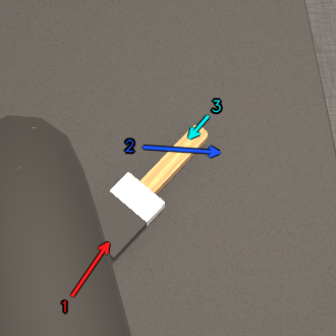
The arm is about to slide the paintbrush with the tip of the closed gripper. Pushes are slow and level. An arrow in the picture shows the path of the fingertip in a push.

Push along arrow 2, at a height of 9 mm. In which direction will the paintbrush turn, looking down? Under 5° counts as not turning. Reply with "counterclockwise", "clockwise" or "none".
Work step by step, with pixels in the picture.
The push goes from [144, 147] to [218, 152].
In the picture, it goes mostly right.
The center of mass is at [141, 195].
The push's line passes above the center of mass.
Pushing right, above the center of mass, turns it clockwise.
Answer: clockwise
